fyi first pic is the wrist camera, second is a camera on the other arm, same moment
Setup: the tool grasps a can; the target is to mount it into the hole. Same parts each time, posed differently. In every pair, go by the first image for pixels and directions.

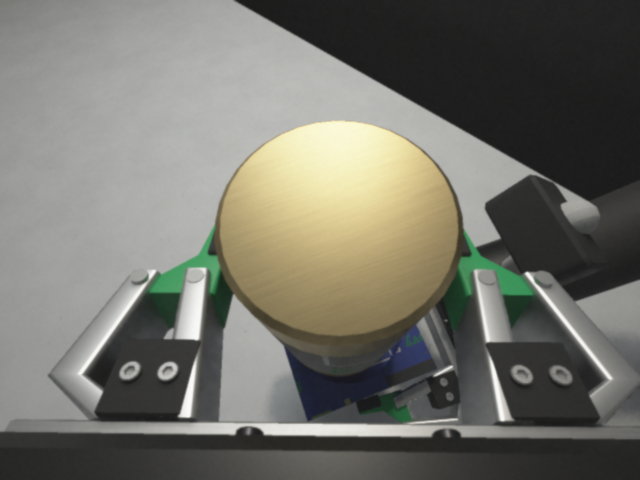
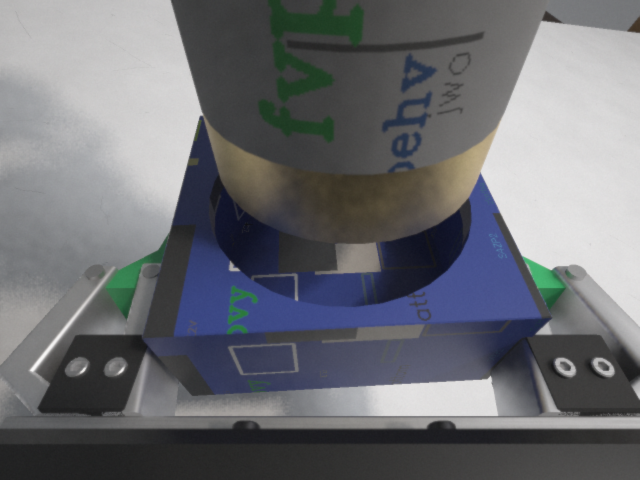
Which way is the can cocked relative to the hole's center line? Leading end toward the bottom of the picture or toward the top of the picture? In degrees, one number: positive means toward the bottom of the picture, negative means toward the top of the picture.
-1
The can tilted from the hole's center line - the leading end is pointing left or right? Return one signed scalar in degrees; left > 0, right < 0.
-1
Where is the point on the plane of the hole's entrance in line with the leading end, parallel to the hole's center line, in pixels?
(337, 321)

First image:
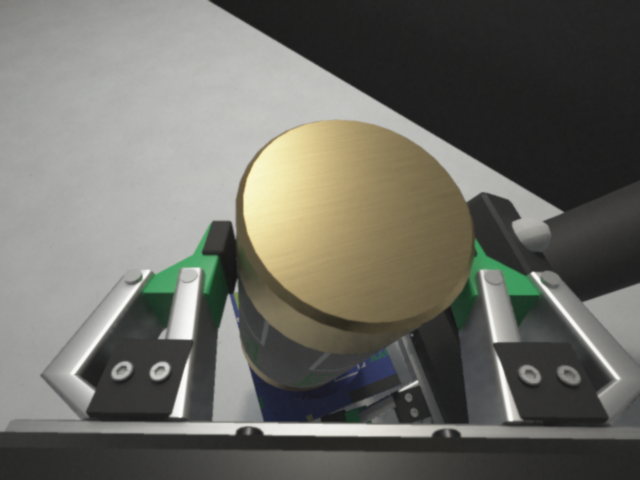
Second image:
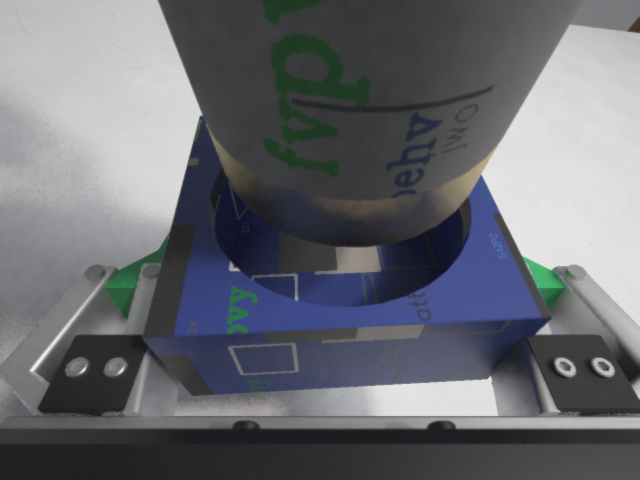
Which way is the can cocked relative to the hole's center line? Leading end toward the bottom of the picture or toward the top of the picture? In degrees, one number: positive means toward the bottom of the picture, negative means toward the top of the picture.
2
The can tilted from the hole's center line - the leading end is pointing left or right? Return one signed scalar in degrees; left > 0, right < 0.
11
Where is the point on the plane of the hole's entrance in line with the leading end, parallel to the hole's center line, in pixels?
(299, 335)

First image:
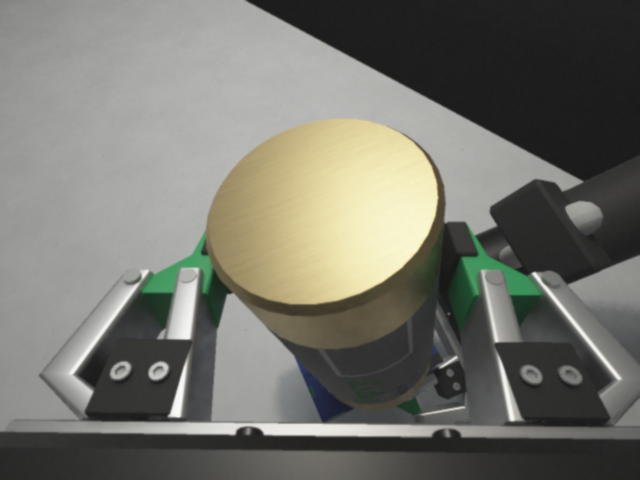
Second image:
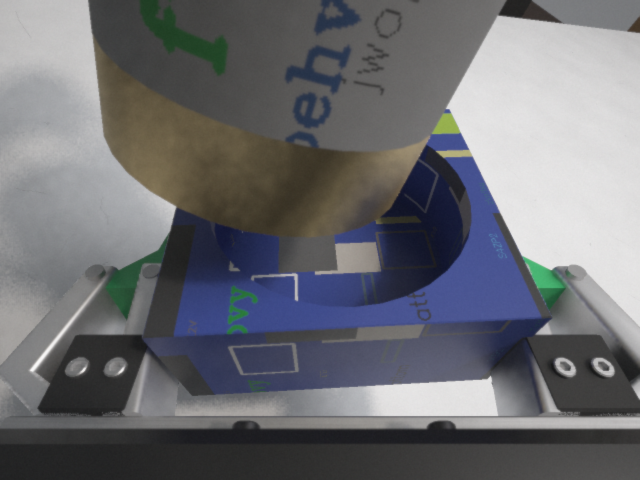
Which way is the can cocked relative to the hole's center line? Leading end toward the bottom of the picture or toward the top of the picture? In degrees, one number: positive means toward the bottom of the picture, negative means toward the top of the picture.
13
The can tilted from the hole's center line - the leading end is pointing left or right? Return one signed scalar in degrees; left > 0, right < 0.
-12
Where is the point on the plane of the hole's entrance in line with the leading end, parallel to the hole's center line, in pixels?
(366, 349)

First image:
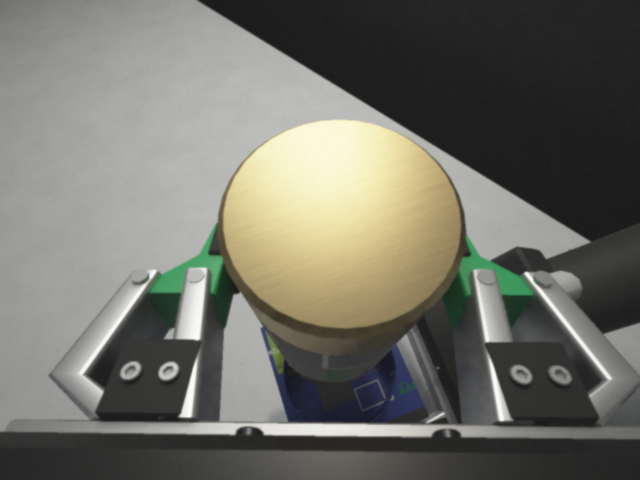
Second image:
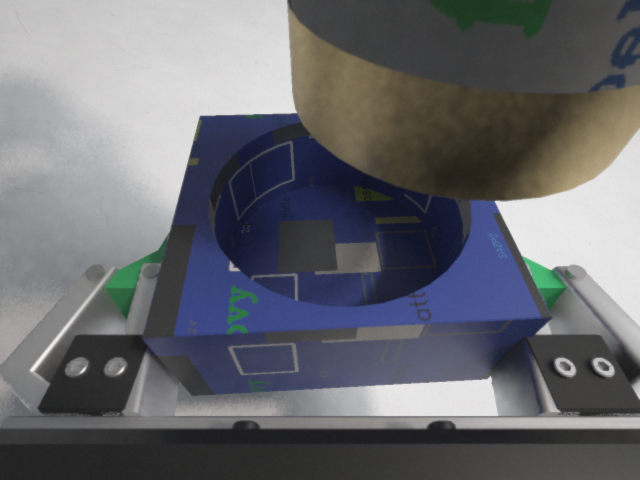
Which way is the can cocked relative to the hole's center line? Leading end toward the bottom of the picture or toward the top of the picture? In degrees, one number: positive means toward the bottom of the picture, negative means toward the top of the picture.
0
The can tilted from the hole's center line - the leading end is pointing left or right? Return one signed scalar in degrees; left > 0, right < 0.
0
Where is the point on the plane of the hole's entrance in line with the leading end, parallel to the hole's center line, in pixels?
(330, 335)
